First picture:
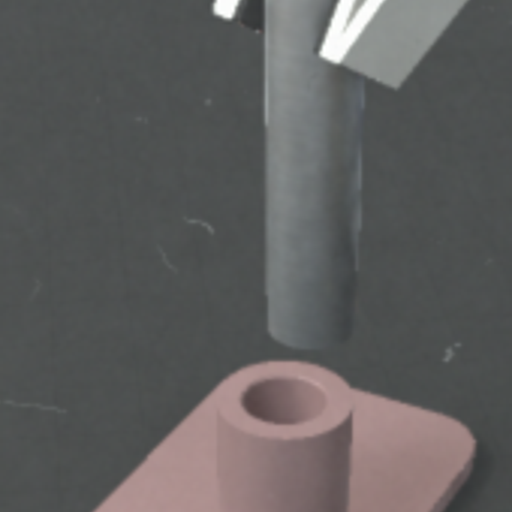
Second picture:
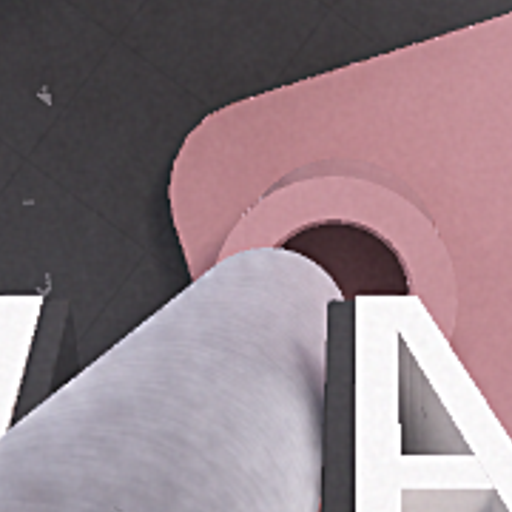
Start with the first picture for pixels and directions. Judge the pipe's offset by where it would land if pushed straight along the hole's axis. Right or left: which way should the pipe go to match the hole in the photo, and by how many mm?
Left, 4.6 mm
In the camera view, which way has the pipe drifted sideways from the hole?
To the right
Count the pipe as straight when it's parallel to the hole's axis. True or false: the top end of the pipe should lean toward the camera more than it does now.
False
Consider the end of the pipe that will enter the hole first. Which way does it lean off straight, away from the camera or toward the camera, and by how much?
Away from the camera, 2°
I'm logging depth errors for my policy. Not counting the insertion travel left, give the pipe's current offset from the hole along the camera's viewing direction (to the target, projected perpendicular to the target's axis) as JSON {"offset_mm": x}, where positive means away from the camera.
{"offset_mm": -3.8}
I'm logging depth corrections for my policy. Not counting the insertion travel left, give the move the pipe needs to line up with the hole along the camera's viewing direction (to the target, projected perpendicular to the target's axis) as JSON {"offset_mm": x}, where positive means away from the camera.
{"offset_mm": 3.8}
